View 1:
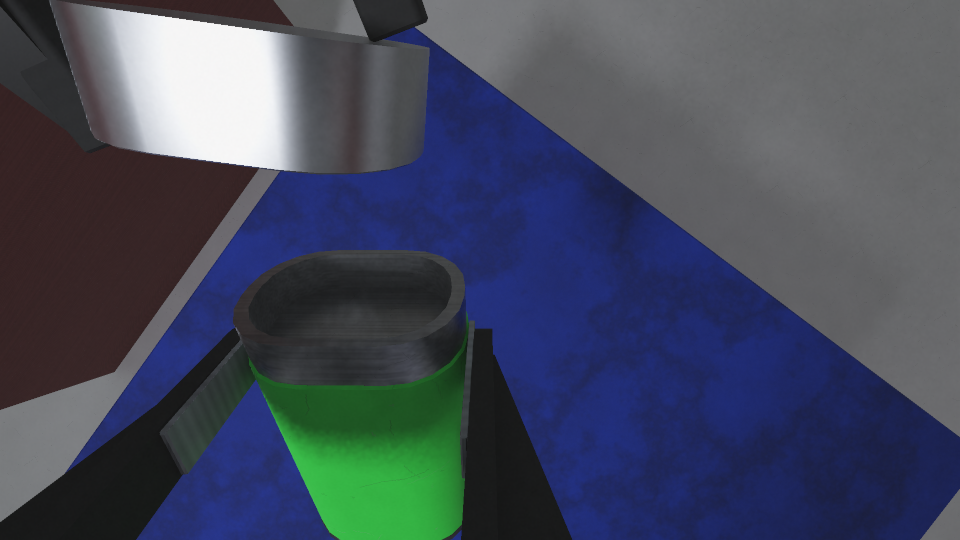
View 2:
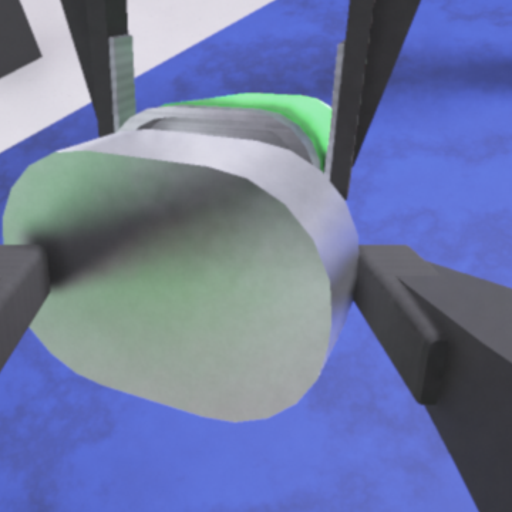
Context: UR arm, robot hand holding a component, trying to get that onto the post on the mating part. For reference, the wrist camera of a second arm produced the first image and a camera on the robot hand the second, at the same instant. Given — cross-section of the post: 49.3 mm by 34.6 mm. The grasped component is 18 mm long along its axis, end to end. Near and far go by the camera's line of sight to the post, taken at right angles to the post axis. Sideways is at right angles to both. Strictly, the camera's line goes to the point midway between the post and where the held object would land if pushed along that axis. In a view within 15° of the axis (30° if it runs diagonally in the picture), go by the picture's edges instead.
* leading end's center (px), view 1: (277, 136)
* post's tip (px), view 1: (354, 290)
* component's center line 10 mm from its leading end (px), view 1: (270, 77)
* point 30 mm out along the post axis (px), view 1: (323, 159)
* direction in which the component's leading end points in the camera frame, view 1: [-0.13, 0.87, 0.48]
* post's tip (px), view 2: (204, 188)
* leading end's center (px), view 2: (199, 250)
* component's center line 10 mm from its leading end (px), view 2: (172, 271)
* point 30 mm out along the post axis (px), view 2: (156, 218)
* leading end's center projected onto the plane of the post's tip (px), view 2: (243, 209)
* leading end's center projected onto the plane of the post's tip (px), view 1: (318, 280)
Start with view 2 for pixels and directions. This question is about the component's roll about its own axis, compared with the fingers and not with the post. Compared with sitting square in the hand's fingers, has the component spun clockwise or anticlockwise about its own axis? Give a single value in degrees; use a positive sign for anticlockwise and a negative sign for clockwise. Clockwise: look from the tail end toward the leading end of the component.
-1
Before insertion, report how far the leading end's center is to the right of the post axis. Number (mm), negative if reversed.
9.1
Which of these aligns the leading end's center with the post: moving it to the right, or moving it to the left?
left
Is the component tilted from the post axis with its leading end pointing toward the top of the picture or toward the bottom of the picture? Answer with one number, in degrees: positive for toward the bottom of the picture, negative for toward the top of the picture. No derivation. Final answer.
-5
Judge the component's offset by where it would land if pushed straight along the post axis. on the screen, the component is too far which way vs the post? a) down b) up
a
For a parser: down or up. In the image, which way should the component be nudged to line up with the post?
up
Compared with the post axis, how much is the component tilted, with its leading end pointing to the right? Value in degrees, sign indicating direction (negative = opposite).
8
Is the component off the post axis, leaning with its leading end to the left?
no
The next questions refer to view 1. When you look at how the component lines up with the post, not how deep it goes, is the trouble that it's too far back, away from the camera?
Yes
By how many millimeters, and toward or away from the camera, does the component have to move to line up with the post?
7.4 mm toward the camera.
